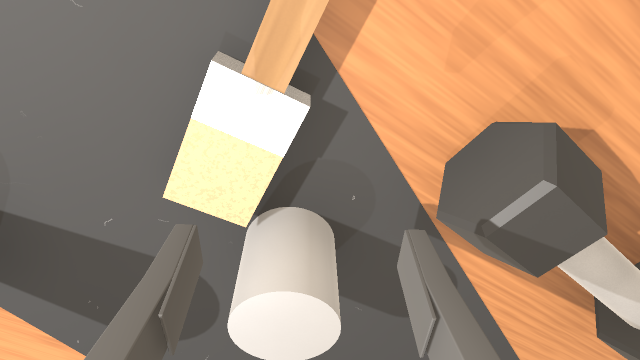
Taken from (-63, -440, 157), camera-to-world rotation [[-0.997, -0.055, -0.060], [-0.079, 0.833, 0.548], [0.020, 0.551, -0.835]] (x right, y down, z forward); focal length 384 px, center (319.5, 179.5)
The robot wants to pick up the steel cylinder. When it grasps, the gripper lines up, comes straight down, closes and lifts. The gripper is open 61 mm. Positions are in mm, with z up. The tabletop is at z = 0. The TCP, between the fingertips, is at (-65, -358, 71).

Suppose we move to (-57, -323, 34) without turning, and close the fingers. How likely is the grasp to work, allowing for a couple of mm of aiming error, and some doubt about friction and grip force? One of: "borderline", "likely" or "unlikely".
unlikely

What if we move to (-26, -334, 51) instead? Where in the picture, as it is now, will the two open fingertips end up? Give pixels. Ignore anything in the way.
(113, 252) and (277, 255)

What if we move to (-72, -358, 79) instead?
(216, 266) and (428, 270)

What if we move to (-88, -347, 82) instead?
(273, 301) and (476, 304)

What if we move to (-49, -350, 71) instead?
(150, 262) and (346, 265)

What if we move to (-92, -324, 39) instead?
(289, 253) and (431, 256)

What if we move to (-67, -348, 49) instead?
(222, 222) and (388, 226)

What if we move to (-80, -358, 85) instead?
(243, 281) and (462, 285)

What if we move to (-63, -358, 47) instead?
(210, 198) and (382, 202)
